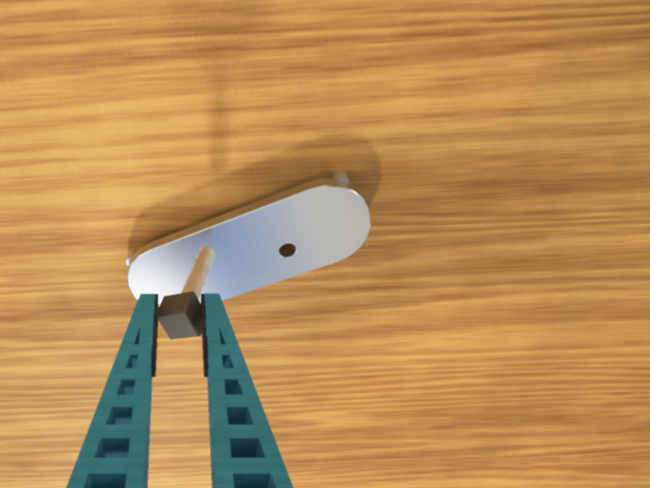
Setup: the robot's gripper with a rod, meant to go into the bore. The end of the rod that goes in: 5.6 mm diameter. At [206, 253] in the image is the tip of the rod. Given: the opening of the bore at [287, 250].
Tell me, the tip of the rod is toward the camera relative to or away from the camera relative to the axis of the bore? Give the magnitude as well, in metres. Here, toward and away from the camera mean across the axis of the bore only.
0.0098 m toward

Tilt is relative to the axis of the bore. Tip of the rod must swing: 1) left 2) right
1

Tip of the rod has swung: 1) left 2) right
2

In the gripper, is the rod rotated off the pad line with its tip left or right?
right
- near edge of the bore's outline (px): [286, 244]
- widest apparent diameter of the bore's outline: 17 px
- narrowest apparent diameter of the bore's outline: 13 px
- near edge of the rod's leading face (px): [205, 246]
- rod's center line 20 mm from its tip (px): [190, 292]
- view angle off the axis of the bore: 39°
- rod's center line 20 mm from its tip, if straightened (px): [209, 293]
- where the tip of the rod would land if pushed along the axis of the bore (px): [206, 241]
